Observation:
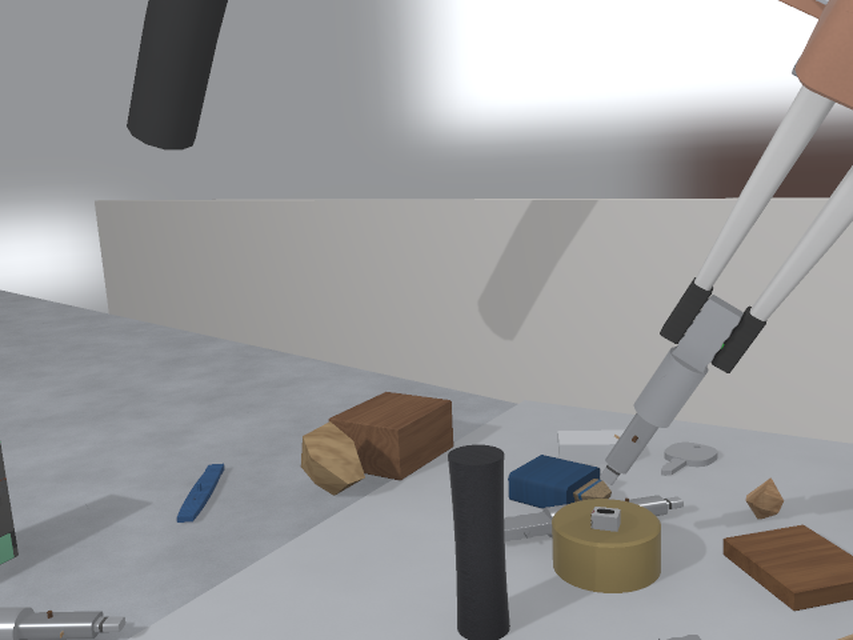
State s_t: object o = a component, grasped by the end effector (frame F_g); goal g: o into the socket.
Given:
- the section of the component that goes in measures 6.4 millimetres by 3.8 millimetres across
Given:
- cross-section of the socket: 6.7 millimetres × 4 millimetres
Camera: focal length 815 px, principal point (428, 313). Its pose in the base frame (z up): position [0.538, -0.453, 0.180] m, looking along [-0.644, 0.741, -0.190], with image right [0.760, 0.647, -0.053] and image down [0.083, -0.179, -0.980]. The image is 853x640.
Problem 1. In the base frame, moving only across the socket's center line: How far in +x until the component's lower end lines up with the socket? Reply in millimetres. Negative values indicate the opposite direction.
1.6
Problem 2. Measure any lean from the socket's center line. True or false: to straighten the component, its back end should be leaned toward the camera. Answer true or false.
false
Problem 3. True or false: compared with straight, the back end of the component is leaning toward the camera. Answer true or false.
true
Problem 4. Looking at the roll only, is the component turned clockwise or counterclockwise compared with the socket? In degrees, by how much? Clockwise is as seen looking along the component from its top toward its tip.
Can't tell exactly from this view: somewhere between 34 degrees clockwise and 6 degrees counterclockwise. I'd look again from closer, or from another side.
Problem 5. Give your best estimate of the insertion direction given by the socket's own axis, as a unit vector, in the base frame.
[0.00, 0.00, -1.00]
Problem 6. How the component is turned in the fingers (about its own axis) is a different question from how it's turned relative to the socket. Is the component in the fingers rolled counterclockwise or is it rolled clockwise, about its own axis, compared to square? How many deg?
Unclear from this view: somewhere between 17 degrees clockwise and 24 degrees counterclockwise. I'd look again from closer, or from another side.
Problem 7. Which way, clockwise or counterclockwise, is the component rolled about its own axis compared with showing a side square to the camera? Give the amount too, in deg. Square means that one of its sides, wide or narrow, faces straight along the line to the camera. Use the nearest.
Can't tell exactly from this view: probably between 6 degrees clockwise and 35 degrees counterclockwise. A closer look or another angle would help.
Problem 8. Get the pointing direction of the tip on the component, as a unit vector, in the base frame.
[-0.54, 0.05, -0.84]
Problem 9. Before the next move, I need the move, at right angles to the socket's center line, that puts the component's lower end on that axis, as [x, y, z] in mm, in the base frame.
[1.6, -4.0, 0.0]
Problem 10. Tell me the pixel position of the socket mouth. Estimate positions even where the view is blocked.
(605, 511)
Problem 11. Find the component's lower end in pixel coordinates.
(606, 479)
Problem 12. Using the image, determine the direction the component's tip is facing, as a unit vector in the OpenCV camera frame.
[-0.34, 0.77, 0.54]
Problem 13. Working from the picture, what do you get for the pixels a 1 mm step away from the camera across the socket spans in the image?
1.0
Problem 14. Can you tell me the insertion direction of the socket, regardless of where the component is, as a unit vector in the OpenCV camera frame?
[0.05, 0.98, 0.19]
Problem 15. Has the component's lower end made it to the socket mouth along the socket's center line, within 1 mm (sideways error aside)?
No
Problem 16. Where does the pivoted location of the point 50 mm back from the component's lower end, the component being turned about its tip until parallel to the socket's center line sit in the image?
(605, 366)
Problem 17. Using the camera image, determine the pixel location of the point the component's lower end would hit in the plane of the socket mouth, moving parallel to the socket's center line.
(606, 507)
